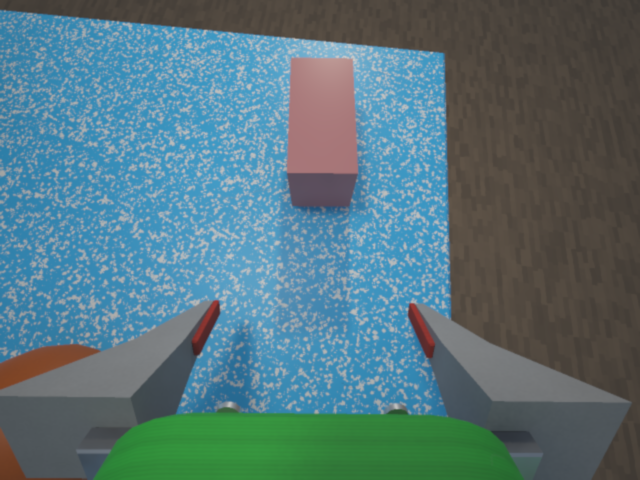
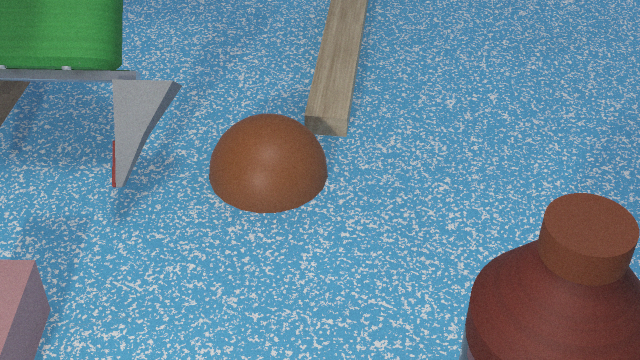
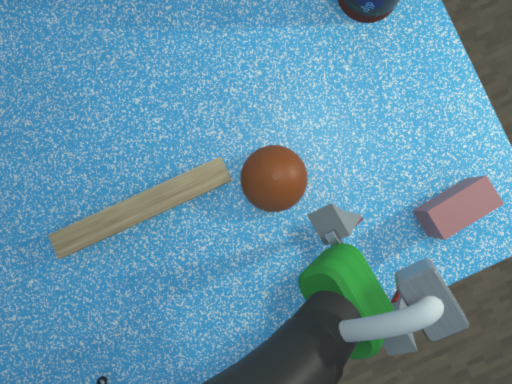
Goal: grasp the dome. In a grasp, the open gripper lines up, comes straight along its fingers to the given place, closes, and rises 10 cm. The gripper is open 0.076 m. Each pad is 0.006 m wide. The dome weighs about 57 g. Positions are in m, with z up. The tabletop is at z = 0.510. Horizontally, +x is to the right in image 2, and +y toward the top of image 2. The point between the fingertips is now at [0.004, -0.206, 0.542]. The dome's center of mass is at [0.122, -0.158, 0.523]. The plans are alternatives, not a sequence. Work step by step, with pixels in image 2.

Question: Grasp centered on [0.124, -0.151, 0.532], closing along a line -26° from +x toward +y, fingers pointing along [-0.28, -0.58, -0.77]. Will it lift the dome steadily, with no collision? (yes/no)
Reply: Open fingertips: [216, 119] and [329, 154]
Their height above the table: 0.022 m
Way in: clear.
The fingers overlap it by 0.014 m from their tips.
They meet a corner or a slope.
That's too steep for friction to hold.
Answer: no

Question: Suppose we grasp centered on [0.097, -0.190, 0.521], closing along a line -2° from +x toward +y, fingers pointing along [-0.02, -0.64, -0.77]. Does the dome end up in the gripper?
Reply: Open fingertips: [154, 193] and [287, 195]
Their height above the table: 0.011 m
Way in: a finger hits the dome at [289, 147].
Answer: No

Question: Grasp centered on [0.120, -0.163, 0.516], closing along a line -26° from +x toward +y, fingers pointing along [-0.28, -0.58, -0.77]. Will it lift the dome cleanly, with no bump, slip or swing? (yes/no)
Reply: Open fingertips: [209, 153] and [321, 189]
Their height above the table: 0.006 m
Way in: clear.
The fingers overlap it by 0.035 m from their tips.
Width at the pads: 0.070 m
Once gripped, the pads press on it about 10° from head-on.
Weight: about 57 g
Center of mass: [267, 155]
The pads can hold that.
Answer: yes
